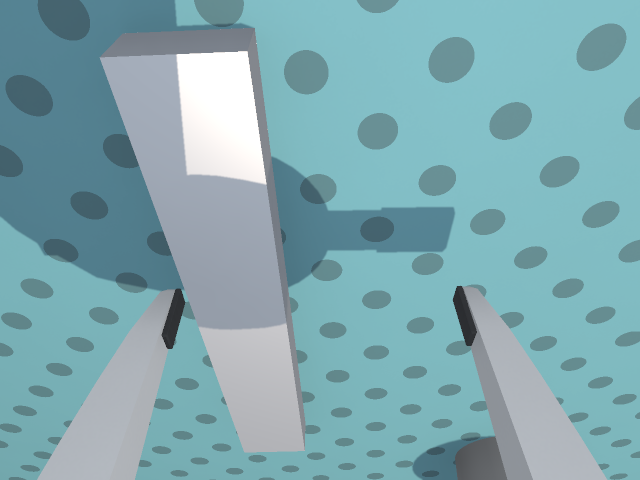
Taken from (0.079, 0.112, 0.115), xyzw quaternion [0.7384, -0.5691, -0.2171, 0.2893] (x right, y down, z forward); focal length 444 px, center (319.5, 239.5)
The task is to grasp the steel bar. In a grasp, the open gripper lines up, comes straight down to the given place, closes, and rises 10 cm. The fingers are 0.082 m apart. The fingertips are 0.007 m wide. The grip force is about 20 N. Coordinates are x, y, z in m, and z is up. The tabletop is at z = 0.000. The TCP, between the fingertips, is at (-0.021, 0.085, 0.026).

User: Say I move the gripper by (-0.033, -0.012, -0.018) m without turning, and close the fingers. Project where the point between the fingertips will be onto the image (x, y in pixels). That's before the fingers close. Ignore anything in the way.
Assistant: (328, 316)

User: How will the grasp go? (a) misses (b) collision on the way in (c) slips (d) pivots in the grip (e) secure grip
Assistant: b

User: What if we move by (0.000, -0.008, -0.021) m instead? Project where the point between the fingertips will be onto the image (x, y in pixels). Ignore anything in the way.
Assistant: (340, 250)
